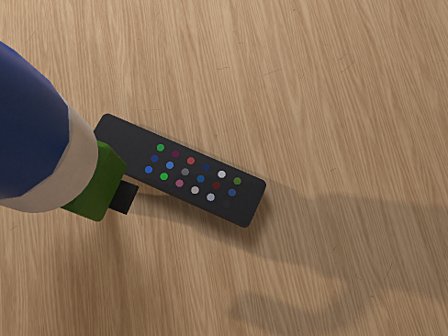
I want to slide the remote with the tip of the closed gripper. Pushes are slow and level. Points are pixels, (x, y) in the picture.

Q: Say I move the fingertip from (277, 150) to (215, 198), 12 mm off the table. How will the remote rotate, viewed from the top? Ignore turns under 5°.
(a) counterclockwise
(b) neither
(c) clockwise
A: c
